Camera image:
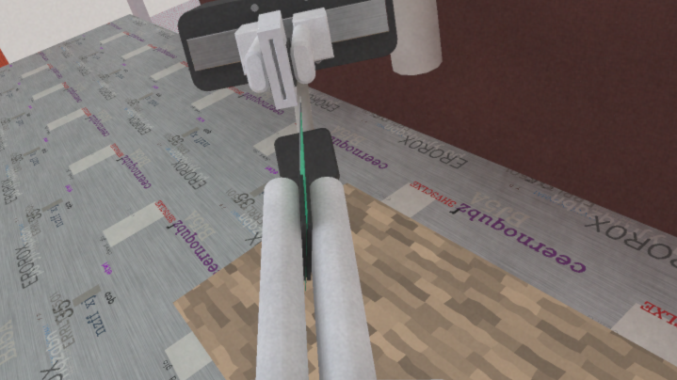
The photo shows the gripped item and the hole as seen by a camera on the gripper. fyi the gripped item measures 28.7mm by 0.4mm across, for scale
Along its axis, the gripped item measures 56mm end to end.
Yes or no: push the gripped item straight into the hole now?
No. Swing the gripped item's rear end 2 degrees toward the viewer, pivoting on its tip. Twist it 11 degrees anticlockwise, as seen from its rear end. Move the gripped item 7.9 mm to the left and 2.7 mm away from the viewer. Then guide it straight in.
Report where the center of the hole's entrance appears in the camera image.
(278, 70)
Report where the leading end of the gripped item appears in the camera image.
(300, 132)
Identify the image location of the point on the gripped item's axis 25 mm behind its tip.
(302, 178)
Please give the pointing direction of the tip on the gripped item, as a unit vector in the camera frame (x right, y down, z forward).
[0.02, -0.58, 0.81]
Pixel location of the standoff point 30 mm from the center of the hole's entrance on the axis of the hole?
(277, 102)
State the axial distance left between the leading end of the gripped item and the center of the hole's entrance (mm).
57.2
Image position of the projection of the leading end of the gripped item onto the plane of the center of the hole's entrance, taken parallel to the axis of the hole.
(295, 64)
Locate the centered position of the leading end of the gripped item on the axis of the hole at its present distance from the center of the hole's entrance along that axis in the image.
(277, 139)
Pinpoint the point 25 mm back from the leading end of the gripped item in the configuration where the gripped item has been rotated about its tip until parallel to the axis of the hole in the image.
(302, 175)
